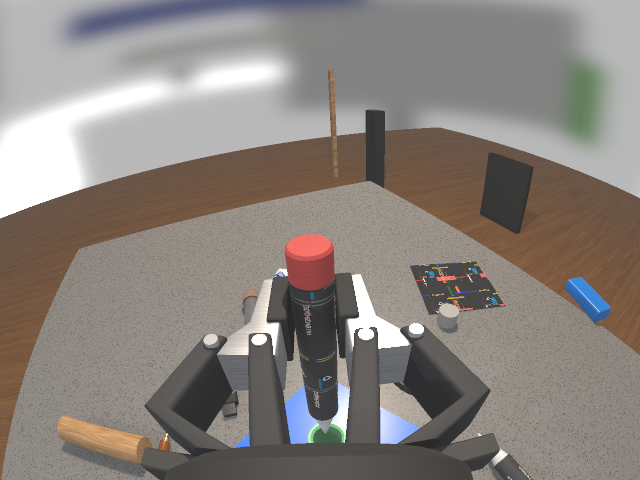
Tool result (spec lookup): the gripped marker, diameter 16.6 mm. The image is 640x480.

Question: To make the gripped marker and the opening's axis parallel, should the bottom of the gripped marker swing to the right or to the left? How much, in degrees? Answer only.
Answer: 0 degrees
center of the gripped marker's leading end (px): (325, 432)
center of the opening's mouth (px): (327, 437)
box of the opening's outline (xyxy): [312, 425, 342, 450]
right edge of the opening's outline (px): (342, 436)
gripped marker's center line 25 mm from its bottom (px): (323, 414)
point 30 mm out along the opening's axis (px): (325, 417)
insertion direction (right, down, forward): [0.05, 0.87, 0.49]
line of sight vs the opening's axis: 24 degrees
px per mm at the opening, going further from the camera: 1.3
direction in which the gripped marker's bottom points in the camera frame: [0.05, 0.87, 0.49]
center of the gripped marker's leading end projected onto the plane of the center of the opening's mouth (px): (326, 437)
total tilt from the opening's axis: 0 degrees
